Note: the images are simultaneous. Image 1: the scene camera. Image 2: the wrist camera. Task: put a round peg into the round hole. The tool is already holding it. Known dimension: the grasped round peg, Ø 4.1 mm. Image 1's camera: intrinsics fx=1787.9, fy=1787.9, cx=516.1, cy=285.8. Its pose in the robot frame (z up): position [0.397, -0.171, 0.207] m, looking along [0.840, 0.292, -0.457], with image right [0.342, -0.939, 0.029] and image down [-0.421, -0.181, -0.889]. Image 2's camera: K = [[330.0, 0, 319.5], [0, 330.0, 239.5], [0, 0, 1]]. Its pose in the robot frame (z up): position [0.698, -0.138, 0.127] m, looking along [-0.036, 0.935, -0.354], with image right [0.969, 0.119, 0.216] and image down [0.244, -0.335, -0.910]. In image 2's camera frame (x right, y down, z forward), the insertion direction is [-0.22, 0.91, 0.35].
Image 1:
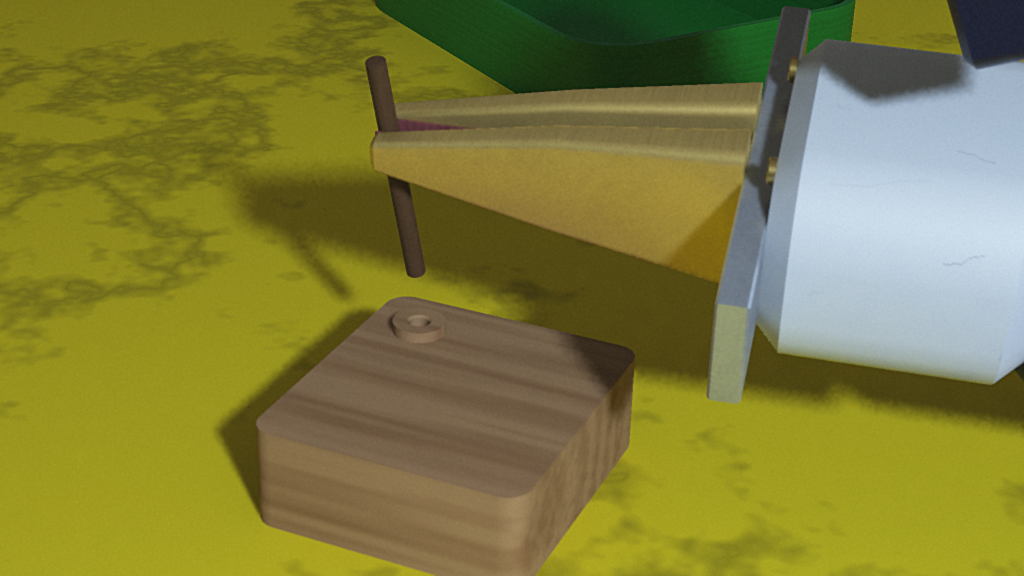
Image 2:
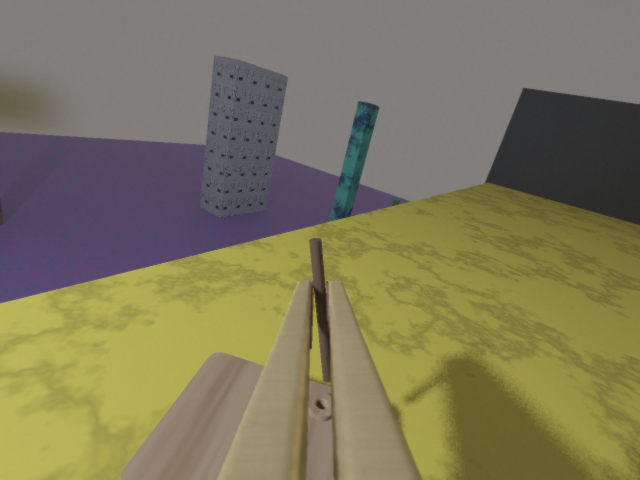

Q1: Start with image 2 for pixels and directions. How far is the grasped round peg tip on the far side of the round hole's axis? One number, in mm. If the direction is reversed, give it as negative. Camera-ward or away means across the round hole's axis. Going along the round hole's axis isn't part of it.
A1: 1
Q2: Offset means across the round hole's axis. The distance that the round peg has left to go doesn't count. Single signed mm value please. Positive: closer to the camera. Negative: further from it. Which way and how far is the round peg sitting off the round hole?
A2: -1
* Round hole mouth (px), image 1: [419, 320]
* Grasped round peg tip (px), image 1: [416, 271]
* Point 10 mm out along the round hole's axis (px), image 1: [419, 279]
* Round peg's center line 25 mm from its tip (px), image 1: [398, 181]
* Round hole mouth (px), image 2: [322, 403]
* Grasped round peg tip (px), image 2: [328, 378]
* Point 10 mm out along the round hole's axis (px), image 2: [327, 384]
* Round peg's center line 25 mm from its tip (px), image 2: [322, 320]
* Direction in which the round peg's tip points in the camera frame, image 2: [0.09, 0.95, 0.30]
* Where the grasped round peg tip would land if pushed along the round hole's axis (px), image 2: [321, 402]
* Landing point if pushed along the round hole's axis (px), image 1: [415, 320]
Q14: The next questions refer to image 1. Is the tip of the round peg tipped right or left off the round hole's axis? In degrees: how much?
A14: 8° right
